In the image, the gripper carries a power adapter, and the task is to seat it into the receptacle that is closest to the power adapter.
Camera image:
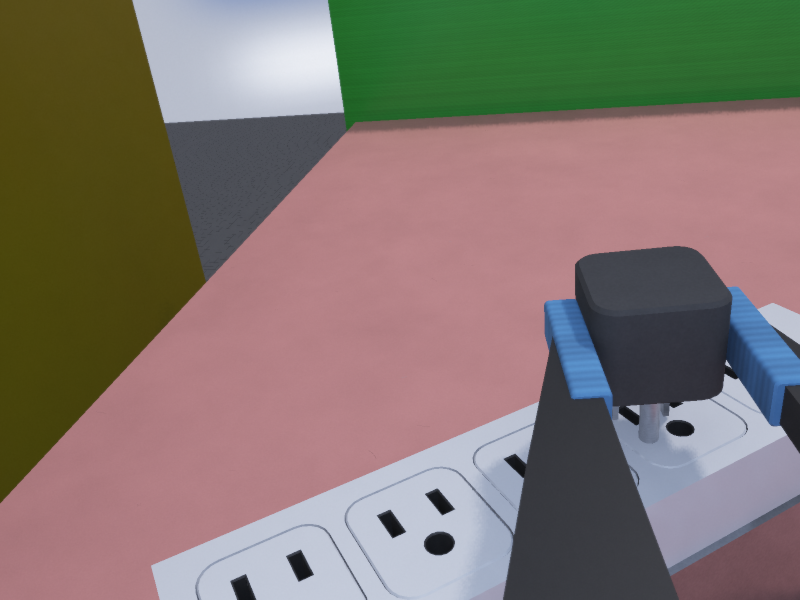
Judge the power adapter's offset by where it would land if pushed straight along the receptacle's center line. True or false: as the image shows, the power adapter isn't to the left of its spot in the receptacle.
False
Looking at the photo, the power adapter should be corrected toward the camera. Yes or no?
No
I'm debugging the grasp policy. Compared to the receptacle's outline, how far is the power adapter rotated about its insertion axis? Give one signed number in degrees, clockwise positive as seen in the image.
29°
